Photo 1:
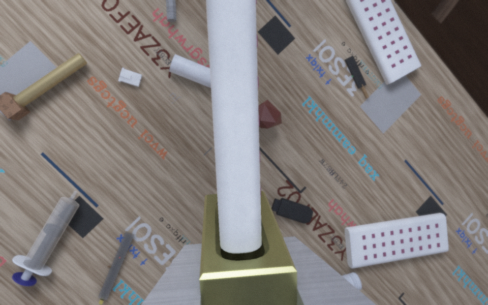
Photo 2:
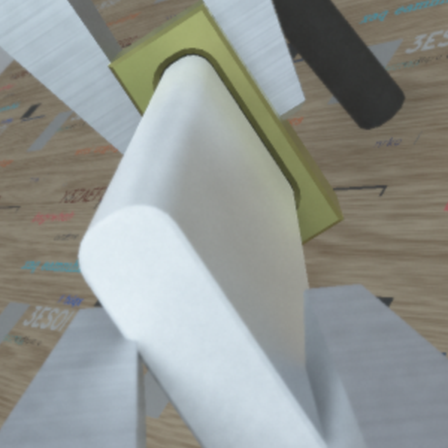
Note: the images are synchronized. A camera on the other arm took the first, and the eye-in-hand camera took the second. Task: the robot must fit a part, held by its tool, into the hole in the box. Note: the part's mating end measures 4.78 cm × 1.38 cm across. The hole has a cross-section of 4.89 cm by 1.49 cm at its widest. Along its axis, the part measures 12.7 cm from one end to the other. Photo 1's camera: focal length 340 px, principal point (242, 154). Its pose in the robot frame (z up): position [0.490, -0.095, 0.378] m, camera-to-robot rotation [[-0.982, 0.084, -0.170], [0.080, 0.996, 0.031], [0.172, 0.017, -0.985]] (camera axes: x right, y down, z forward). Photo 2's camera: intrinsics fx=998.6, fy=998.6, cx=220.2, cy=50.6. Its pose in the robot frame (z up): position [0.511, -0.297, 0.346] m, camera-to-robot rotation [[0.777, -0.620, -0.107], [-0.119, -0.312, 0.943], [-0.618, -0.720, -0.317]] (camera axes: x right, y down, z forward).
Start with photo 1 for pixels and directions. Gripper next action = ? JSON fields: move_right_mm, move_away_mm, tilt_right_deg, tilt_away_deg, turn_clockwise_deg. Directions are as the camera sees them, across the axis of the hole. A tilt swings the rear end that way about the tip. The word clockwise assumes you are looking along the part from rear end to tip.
{"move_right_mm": 0.5, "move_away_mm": 0.3, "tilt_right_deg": 0, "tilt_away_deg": 0, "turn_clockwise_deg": 0}
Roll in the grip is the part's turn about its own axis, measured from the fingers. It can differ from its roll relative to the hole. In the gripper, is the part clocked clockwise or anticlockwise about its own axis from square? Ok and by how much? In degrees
29 degrees anticlockwise
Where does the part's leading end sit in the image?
(237, 221)
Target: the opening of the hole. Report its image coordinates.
(238, 223)
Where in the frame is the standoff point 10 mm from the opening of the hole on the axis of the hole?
(237, 199)
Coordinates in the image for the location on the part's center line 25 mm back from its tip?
(234, 159)
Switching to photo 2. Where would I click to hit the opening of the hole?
(227, 140)
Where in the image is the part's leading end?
(228, 139)
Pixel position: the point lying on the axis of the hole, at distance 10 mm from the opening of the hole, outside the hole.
(226, 150)
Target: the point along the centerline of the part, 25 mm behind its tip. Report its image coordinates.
(226, 165)
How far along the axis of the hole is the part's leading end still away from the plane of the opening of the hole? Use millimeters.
1 mm
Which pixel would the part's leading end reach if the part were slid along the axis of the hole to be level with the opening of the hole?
(228, 138)
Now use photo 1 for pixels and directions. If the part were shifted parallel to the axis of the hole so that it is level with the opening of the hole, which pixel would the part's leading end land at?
(237, 223)
